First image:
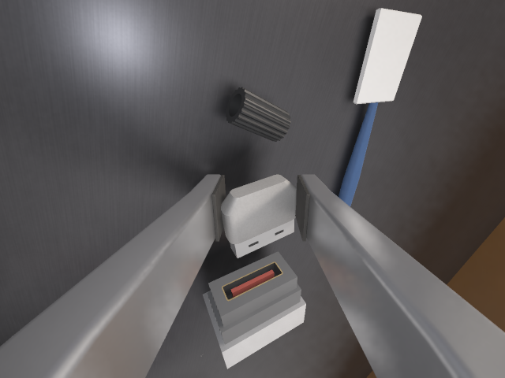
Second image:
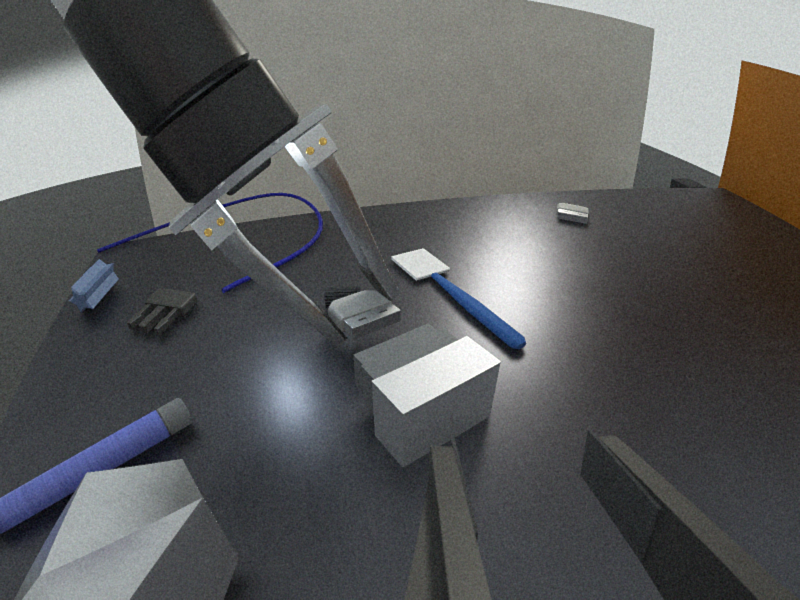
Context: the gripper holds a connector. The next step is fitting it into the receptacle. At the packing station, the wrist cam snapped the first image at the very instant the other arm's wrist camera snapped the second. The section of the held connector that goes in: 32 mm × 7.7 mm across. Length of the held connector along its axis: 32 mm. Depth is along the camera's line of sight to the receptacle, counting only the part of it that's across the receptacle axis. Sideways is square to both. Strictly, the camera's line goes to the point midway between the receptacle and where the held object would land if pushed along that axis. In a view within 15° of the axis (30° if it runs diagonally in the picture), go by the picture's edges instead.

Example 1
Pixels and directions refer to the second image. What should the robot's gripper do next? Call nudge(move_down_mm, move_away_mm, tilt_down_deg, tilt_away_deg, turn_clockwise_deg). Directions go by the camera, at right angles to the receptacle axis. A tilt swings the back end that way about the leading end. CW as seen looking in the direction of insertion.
nudge(6.1, -5.1, -2, -1, 1)
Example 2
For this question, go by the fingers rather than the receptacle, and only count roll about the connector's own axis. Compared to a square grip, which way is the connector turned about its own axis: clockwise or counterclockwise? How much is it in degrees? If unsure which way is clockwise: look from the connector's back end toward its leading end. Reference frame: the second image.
29° counterclockwise
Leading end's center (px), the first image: (263, 240)
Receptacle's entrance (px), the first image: (253, 280)
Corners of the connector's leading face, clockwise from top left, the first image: (230, 248), (285, 223), (294, 232), (237, 258)
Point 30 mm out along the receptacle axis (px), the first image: (249, 242)
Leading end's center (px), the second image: (377, 324)
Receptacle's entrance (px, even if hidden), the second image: (392, 354)
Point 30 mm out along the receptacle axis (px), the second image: (362, 325)
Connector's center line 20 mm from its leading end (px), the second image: (359, 309)
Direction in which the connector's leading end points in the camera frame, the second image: [0.58, 0.40, -0.71]
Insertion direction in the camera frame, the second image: [0.57, 0.44, -0.70]
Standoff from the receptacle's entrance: 26.9 mm
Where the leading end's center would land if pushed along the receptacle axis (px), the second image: (405, 349)
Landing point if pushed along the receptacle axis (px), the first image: (265, 272)
